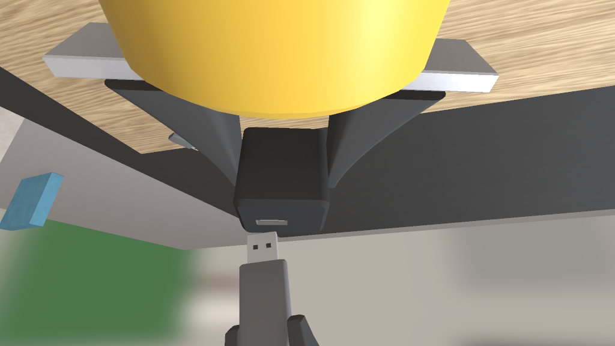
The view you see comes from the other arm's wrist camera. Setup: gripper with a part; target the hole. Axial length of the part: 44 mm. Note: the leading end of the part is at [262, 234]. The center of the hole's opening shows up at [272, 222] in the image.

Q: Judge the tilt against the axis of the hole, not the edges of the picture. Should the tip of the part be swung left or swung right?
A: It should be swung right.
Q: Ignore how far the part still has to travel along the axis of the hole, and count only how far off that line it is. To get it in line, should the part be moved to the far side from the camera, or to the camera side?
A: To the camera side, 9.5 mm.
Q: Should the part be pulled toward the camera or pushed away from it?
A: pulled
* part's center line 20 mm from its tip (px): [264, 284]
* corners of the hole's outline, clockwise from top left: [255, 220], [287, 220], [287, 225], [256, 224]
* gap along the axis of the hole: 1.6 mm
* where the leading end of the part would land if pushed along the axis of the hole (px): [262, 230]
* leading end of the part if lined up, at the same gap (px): [271, 226]
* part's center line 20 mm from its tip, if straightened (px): [258, 285]
